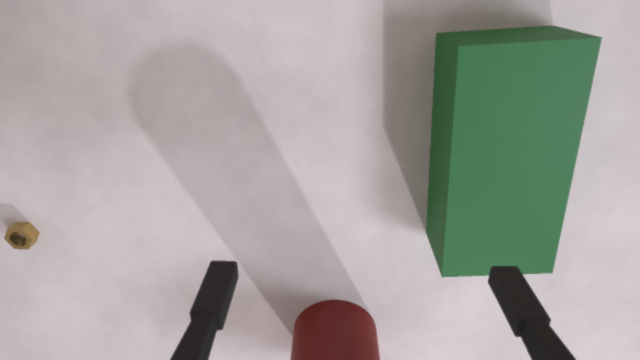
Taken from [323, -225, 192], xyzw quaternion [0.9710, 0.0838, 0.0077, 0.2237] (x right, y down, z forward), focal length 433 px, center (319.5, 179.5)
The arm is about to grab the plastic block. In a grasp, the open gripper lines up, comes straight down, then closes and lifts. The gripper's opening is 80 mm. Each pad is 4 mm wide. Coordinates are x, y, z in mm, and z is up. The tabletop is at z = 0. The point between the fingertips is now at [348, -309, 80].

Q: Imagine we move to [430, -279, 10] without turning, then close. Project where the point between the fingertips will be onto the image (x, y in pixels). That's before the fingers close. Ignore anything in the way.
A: [546, 146]

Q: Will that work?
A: No.

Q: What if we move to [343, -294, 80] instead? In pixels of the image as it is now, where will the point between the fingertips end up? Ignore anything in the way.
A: [356, 229]
